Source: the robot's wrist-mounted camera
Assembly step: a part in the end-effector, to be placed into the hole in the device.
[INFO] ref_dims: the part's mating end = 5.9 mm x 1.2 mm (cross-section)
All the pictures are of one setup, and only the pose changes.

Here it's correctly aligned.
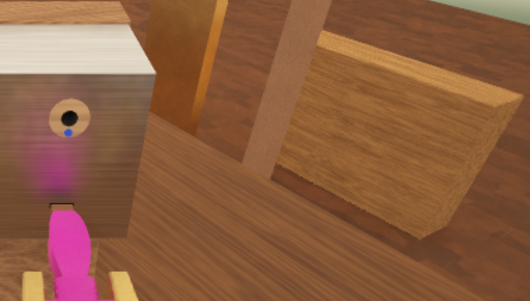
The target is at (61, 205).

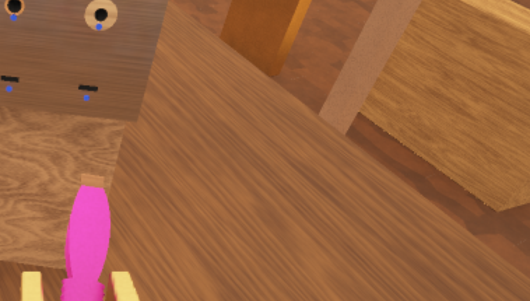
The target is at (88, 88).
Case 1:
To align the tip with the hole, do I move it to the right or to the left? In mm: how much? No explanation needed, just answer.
Left, 3.3 mm
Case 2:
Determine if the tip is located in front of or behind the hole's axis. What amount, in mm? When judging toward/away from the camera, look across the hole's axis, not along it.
In front, 11.7 mm
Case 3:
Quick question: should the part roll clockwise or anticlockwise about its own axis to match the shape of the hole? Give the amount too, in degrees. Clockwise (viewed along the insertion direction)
Anticlockwise, 2 degrees
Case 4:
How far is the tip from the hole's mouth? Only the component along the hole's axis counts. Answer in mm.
65.1 mm
